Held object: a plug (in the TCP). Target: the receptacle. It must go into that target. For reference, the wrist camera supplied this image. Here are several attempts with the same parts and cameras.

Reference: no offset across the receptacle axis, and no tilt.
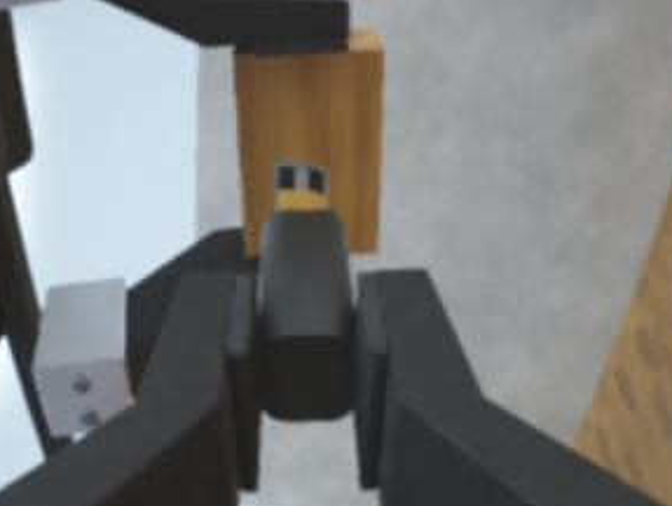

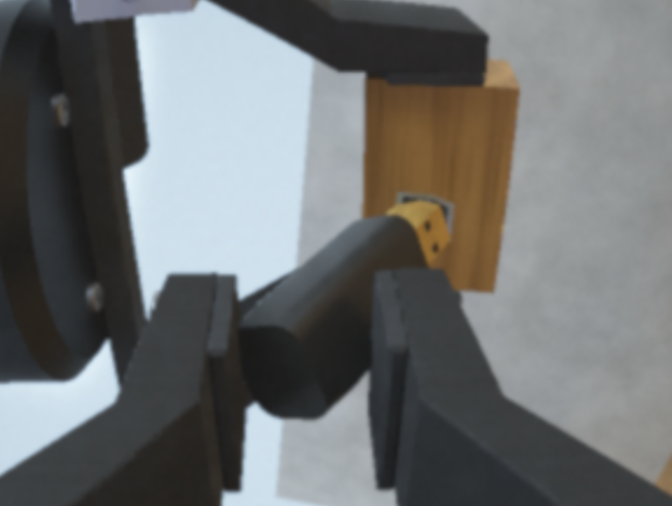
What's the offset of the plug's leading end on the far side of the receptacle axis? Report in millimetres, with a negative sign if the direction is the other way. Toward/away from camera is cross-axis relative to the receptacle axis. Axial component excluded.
-3.4
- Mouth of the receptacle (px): (424, 221)
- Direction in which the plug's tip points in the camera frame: [0.56, -0.51, 0.65]

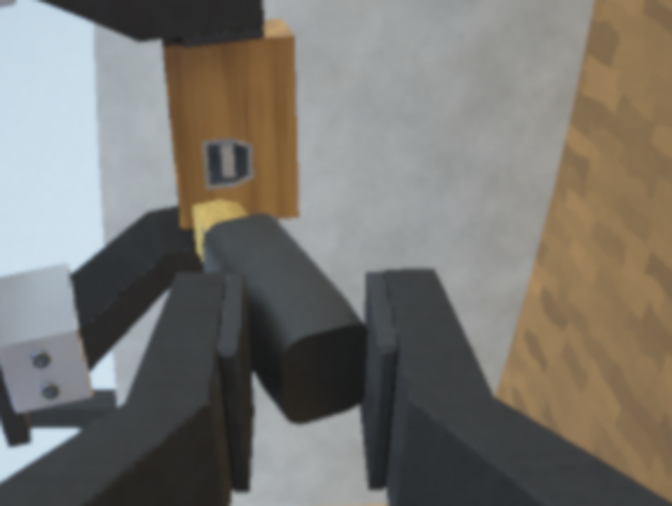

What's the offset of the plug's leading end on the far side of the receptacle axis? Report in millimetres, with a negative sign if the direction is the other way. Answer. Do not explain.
-1.5
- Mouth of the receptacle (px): (228, 163)
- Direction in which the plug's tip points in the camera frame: [-0.36, -0.53, 0.77]

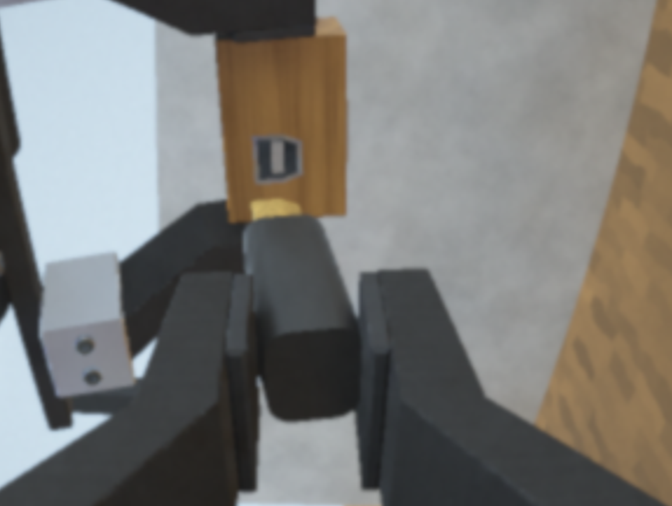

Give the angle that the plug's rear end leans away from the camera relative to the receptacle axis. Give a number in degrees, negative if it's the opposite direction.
-2.3

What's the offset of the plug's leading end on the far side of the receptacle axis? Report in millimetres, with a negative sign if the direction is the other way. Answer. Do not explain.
-0.2
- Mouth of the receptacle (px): (277, 159)
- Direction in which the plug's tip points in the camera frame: [-0.10, -0.55, 0.83]

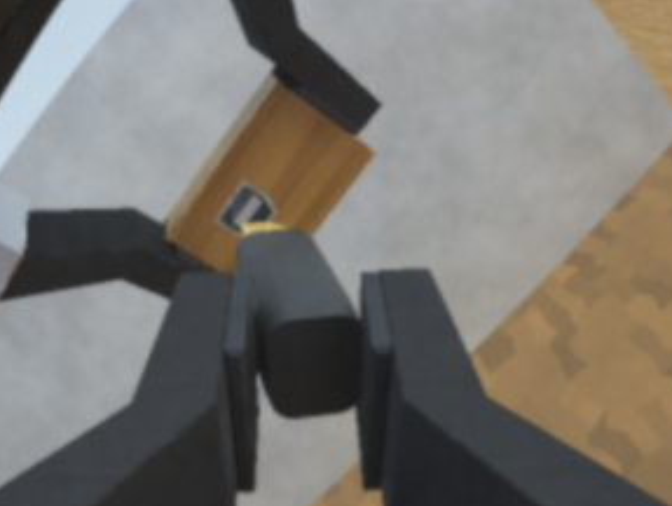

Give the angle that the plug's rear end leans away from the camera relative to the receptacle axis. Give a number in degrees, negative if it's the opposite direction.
0.7

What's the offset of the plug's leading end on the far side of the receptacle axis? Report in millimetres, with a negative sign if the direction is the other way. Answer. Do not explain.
-1.4
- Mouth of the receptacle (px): (248, 213)
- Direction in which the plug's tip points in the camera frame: [-0.14, -0.44, 0.89]

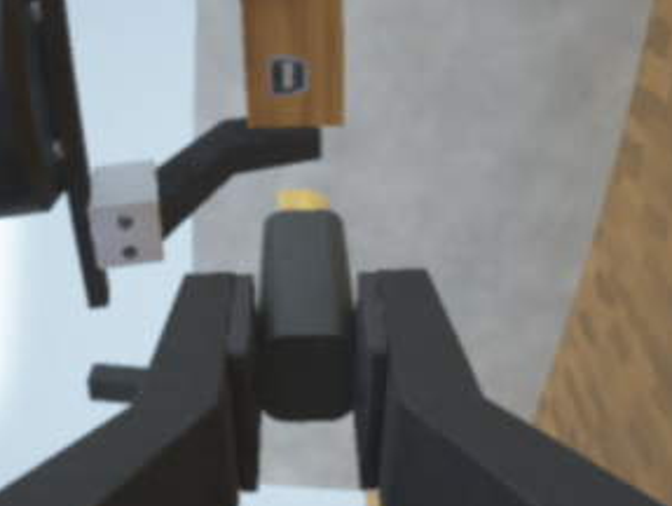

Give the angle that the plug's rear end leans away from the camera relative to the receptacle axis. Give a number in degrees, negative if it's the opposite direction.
0.8

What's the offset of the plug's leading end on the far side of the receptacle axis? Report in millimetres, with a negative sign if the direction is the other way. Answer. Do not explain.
4.0
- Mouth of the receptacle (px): (287, 76)
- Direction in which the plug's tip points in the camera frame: [0.02, -0.59, 0.81]

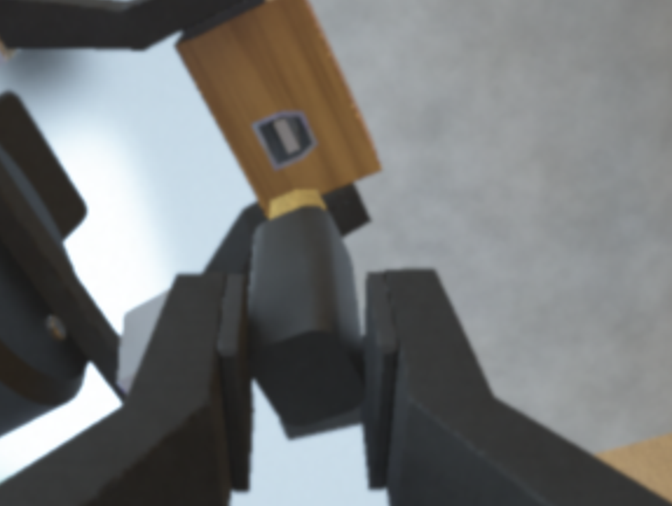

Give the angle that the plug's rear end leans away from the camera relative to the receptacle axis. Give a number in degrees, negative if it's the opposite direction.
0.8

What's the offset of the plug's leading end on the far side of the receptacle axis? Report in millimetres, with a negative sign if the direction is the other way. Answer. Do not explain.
5.2
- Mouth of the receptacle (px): (286, 137)
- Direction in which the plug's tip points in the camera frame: [0.02, -0.59, 0.81]

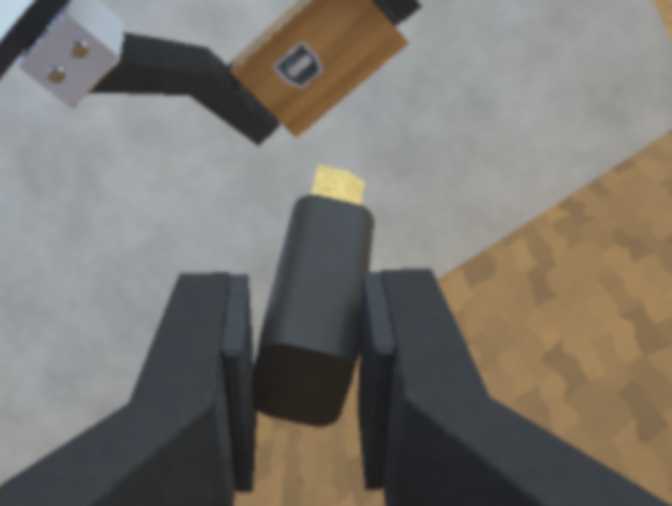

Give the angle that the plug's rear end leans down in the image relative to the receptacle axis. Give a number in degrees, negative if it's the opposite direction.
9.3

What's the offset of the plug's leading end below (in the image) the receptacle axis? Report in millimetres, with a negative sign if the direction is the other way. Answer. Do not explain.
3.0
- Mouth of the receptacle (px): (299, 66)
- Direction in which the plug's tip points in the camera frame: [0.17, -0.68, 0.71]
